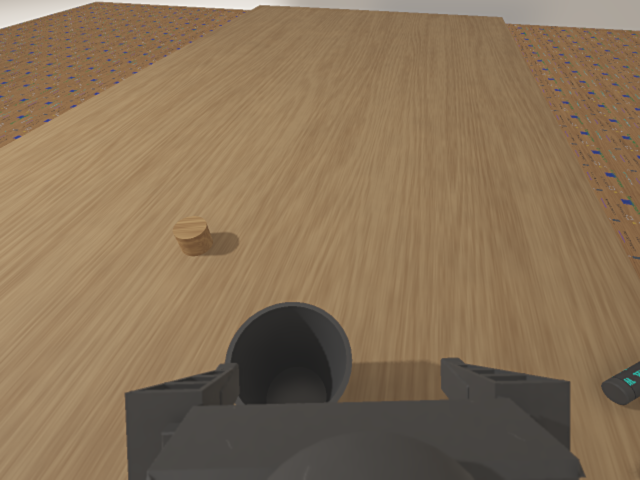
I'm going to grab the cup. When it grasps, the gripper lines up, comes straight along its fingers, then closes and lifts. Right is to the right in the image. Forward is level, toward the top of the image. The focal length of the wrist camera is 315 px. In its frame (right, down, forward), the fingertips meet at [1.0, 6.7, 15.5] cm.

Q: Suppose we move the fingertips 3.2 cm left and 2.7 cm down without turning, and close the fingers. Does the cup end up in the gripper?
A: No.

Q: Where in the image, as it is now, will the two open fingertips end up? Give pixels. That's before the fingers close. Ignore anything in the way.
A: [191, 397] and [370, 392]

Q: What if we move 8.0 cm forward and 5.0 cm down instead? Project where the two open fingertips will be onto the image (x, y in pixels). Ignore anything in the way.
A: [269, 296] and [396, 293]

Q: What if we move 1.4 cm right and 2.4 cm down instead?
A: [272, 394] and [453, 390]

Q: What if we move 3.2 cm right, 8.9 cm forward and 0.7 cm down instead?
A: [308, 251] and [449, 248]

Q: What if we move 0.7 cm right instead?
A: [253, 378] and [454, 373]

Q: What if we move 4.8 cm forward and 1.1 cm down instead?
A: [256, 306] and [415, 302]

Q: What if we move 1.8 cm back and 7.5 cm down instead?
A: [257, 452] and [415, 448]

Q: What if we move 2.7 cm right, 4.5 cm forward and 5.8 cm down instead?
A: [303, 344] and [439, 340]

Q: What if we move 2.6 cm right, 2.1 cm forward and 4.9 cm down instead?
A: [299, 373] and [451, 369]
